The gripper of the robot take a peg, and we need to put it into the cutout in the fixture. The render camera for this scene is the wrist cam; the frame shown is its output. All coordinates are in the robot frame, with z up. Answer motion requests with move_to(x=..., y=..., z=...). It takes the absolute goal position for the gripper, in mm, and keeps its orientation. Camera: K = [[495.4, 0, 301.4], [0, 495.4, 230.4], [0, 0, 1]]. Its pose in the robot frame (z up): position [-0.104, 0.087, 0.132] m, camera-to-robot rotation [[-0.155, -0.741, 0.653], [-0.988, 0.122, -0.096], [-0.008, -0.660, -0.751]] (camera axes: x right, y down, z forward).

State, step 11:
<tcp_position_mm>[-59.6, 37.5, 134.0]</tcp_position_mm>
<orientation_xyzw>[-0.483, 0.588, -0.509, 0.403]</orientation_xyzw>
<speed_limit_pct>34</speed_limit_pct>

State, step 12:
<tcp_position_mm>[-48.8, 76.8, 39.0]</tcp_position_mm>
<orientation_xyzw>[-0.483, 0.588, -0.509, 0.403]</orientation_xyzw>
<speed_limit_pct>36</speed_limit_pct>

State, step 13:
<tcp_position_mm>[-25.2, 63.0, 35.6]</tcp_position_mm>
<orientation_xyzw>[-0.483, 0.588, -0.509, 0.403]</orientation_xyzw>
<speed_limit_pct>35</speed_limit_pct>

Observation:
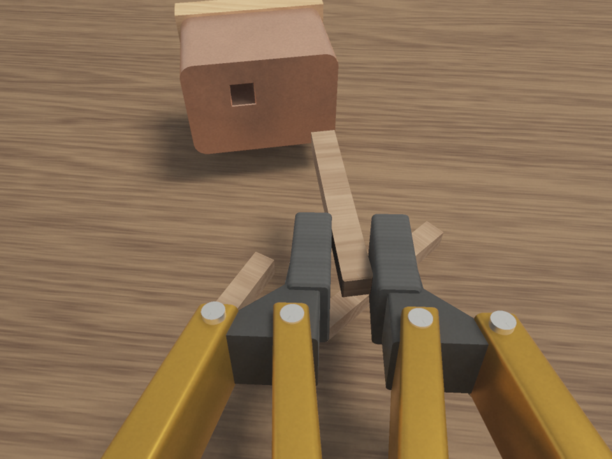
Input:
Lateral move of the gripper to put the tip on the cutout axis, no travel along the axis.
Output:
move_to(x=-25.2, y=85.1, z=35.8)
